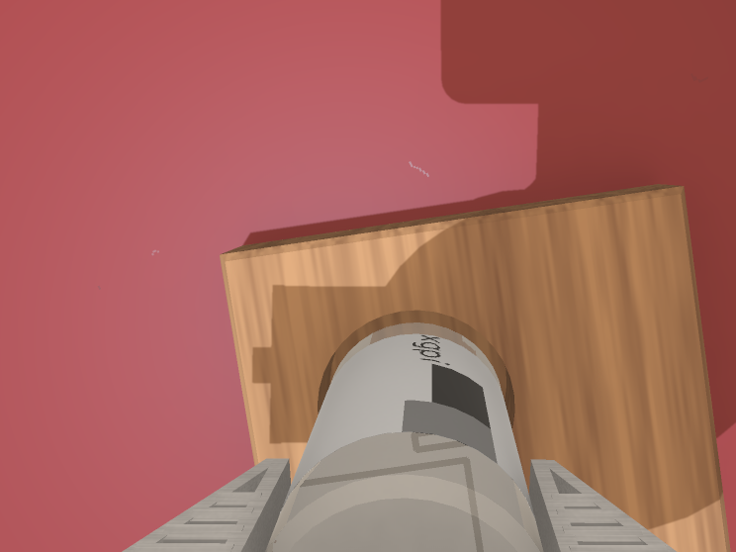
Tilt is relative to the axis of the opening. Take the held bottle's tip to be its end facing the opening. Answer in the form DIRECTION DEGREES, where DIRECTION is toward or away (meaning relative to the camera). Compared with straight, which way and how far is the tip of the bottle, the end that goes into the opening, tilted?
toward 4
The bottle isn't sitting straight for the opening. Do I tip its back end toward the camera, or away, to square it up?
Toward
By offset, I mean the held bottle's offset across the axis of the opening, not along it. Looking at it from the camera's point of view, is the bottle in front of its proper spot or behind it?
front
